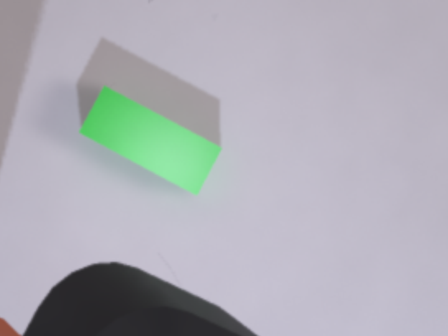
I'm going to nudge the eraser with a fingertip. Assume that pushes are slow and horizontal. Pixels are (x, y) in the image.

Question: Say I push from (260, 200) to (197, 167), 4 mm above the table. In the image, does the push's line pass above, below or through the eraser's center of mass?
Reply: Through it

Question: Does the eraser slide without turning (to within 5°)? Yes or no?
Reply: Yes
